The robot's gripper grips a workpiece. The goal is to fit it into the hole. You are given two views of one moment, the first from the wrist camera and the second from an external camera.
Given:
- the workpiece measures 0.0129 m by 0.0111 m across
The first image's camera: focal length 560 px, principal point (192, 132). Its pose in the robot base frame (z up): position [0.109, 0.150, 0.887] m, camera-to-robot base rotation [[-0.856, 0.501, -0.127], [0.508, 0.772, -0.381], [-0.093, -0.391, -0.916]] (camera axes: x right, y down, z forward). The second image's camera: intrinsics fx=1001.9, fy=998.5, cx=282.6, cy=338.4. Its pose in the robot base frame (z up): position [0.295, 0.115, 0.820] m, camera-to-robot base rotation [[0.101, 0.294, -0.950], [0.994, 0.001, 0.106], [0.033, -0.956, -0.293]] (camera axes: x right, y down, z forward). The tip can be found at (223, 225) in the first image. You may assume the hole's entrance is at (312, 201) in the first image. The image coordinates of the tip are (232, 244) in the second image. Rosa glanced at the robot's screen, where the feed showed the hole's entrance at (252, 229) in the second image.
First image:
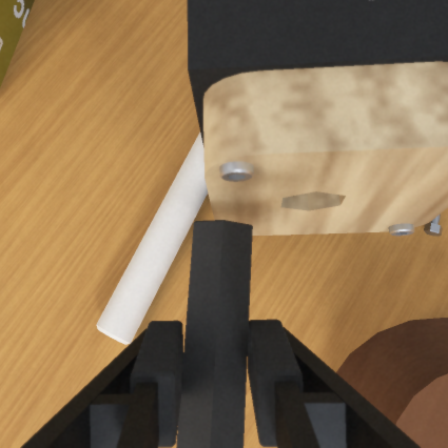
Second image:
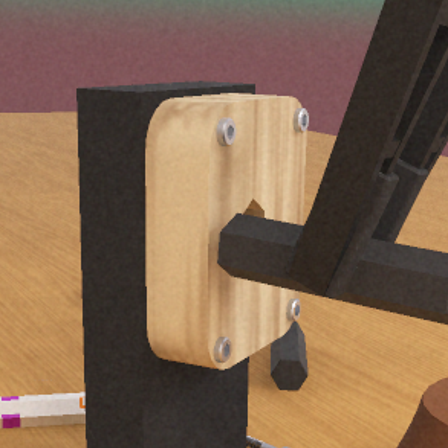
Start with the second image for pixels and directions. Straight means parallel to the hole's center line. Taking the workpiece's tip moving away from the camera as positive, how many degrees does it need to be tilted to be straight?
-4°
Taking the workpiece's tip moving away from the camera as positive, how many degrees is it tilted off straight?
4°
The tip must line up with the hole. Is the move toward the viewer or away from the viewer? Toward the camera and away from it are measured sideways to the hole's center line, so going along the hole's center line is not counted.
Away
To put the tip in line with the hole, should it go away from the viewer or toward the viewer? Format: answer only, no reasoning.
Away
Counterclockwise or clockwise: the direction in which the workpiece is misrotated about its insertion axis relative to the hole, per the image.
clockwise
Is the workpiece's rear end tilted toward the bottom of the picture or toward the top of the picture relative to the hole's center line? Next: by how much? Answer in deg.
Down, 4°
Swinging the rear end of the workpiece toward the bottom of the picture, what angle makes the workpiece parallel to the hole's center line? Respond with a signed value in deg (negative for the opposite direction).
-4
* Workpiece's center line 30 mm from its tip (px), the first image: (213, 395)
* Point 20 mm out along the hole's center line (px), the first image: (322, 308)
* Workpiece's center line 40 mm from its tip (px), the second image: (419, 283)
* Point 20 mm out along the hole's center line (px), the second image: (338, 240)
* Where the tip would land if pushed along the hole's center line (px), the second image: (213, 242)
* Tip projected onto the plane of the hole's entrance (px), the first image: (222, 204)
